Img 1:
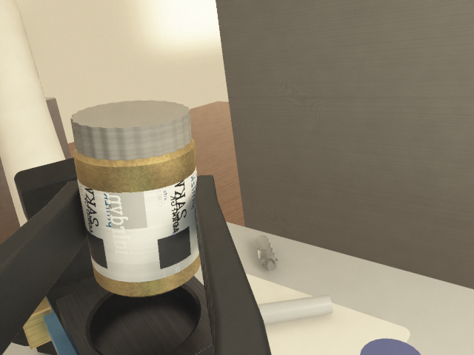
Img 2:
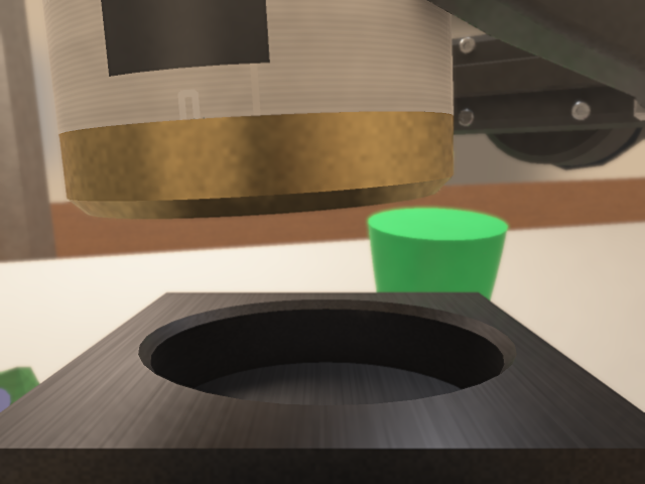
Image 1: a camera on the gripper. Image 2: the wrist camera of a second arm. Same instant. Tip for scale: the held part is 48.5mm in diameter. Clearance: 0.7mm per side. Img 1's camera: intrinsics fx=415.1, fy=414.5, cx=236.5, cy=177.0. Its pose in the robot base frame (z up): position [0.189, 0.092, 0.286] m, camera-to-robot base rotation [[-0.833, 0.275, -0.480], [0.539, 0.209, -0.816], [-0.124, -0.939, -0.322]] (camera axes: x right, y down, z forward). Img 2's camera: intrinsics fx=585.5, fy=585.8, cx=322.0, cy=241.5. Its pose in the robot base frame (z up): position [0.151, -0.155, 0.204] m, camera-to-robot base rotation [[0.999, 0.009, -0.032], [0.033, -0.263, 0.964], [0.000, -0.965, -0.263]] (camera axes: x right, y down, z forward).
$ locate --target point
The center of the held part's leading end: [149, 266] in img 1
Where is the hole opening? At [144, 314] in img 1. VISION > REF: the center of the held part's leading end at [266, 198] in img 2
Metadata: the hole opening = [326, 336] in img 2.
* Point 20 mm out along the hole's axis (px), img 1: [138, 281]
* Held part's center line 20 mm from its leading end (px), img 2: [255, 41]
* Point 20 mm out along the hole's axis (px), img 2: [327, 199]
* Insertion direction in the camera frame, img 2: [0.00, 0.99, 0.11]
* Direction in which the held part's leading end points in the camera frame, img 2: [0.05, 0.99, 0.15]
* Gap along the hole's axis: 20.3 mm
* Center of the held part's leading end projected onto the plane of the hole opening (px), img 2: [268, 348]
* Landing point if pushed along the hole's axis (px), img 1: [154, 299]
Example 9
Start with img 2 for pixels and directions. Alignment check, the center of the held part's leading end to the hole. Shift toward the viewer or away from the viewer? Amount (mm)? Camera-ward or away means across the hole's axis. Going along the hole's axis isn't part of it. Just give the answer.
Away, 5.9 mm
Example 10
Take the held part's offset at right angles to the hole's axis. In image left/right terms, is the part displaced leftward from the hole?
Yes
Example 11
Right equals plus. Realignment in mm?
8.3 mm
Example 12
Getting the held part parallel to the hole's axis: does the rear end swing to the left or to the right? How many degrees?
Right, 3°
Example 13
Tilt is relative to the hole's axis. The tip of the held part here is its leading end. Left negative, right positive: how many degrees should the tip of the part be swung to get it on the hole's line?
-3°
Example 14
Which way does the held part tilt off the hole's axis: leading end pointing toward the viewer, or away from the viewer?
Away
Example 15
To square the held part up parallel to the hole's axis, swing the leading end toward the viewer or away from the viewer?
Toward
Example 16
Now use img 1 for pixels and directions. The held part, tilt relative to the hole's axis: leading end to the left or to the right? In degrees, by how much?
Left, 2°
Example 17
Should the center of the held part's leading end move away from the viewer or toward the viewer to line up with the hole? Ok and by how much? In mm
Toward, 8.5 mm
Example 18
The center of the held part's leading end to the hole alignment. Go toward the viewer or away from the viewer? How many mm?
Toward, 8.5 mm
